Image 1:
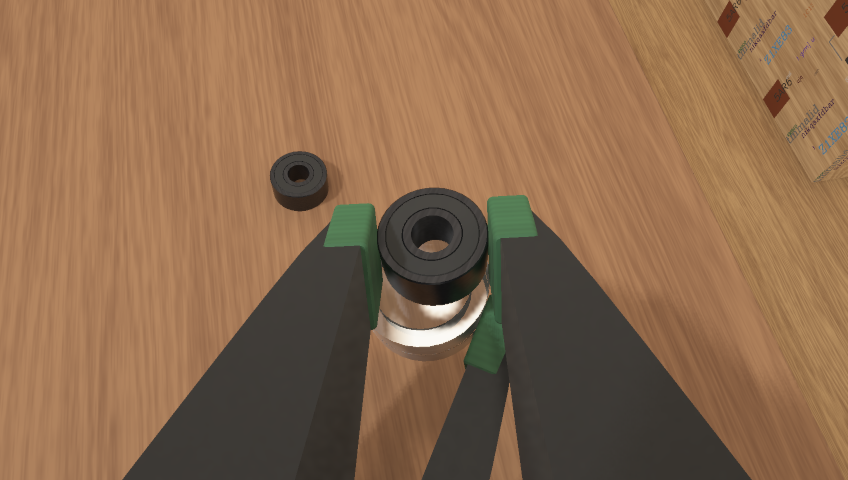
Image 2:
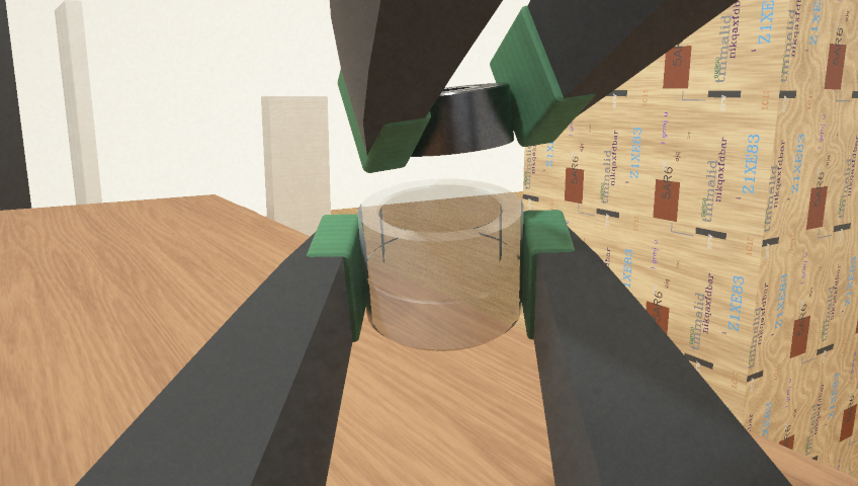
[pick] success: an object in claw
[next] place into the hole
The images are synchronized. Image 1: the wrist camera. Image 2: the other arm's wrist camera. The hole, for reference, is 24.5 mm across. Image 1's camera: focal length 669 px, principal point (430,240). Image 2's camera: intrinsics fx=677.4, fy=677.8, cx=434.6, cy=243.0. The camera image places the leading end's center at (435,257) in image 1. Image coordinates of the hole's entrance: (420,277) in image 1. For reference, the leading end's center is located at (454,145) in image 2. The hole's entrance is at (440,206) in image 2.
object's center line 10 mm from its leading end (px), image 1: (432,235)
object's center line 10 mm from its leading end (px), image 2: (448,94)
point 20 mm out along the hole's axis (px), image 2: (437,107)
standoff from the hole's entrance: 11.6 mm
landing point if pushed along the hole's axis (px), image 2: (455,200)
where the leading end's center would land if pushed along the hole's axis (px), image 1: (437,271)

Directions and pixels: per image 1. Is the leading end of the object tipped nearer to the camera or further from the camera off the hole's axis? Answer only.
nearer

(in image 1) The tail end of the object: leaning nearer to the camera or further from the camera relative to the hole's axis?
further

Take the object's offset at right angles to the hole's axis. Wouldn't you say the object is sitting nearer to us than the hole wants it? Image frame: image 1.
No

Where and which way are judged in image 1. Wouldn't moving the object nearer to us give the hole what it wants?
Yes
